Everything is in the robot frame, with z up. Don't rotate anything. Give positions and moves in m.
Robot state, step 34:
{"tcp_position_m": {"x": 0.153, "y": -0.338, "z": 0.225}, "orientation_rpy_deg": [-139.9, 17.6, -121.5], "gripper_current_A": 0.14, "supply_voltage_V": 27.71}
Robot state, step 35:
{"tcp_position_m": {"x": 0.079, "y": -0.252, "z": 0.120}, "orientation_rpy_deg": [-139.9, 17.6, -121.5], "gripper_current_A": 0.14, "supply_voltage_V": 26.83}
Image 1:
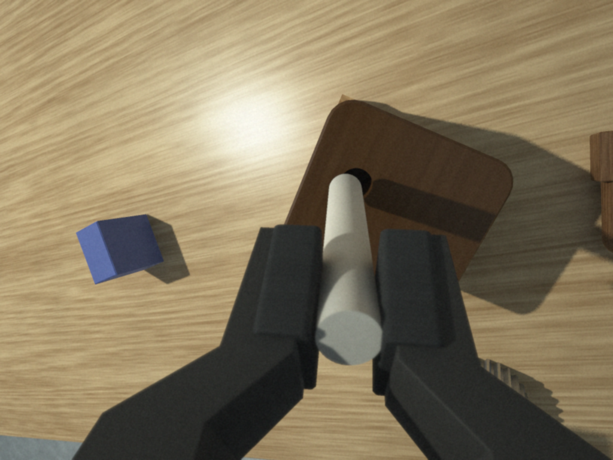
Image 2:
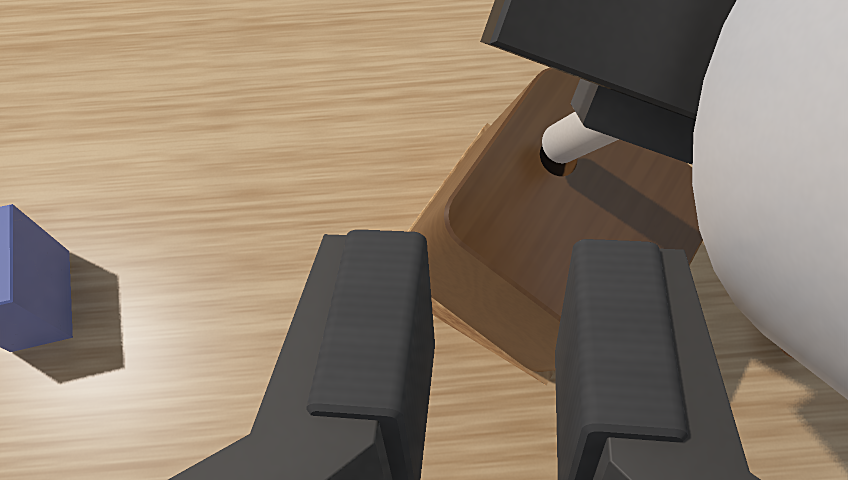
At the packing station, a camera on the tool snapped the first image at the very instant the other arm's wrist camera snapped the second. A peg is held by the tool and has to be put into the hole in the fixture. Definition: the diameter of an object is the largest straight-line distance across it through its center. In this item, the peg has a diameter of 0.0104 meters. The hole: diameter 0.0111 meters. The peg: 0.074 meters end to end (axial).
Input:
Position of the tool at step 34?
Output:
{"x": 0.153, "y": -0.338, "z": 0.225}

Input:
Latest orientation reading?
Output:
[-139.9, 17.6, -121.5]
